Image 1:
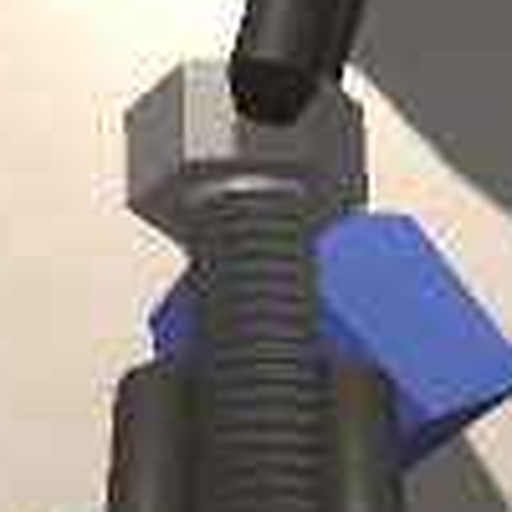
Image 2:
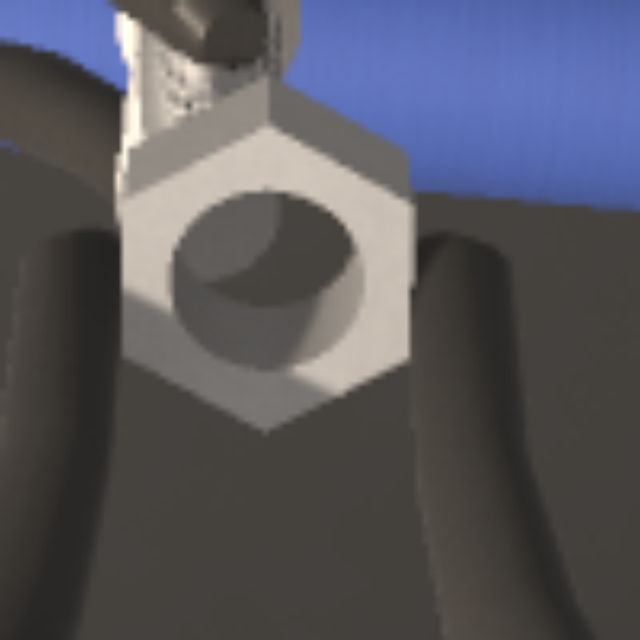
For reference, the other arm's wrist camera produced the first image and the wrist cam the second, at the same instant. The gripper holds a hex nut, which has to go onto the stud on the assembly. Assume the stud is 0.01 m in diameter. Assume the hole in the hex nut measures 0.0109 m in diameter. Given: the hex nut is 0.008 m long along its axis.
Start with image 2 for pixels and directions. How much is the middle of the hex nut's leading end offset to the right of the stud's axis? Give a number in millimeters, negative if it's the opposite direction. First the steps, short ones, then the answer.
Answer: Leading end at [267, 221], stud at [196, 209]
Gap along the axis ≈ 2.2 mm
Pushed straight on, it lands at [267, 207]
Its miss has a component of 71.1 px to the right
Scale that way ≈ 16.97 px/mm
Offset = 71.1 / 16.97 = 4.2 mm
So: 4.2
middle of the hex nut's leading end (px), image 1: [247, 208]
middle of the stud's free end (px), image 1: [251, 210]
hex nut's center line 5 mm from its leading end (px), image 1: [245, 149]
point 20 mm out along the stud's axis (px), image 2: [186, 358]
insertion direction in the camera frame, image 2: [0.01, -0.30, 0.95]
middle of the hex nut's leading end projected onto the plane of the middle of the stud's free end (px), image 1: [247, 234]
